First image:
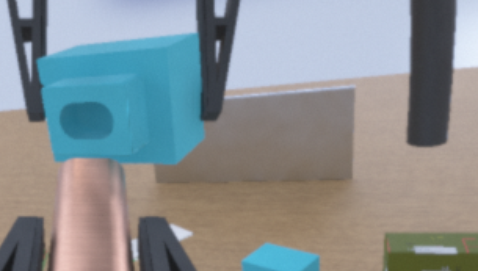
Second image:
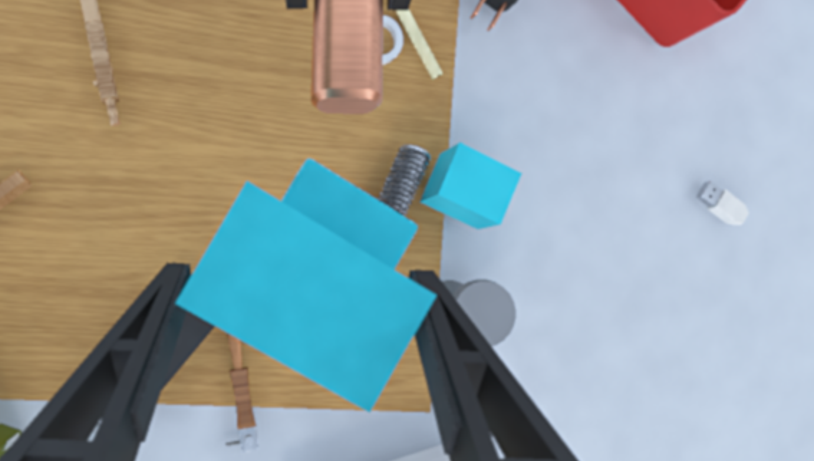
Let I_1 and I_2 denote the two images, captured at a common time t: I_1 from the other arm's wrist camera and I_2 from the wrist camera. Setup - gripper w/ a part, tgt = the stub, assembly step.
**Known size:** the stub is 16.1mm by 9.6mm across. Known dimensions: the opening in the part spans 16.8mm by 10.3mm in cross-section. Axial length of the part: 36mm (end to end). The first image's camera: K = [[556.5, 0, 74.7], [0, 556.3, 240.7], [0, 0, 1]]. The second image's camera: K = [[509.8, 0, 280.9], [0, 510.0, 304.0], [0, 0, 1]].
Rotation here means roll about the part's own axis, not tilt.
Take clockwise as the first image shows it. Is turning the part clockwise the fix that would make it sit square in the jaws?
yes
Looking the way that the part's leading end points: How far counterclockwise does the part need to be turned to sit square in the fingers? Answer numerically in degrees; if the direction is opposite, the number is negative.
9.5
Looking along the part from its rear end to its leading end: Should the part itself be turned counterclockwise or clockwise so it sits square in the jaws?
counterclockwise
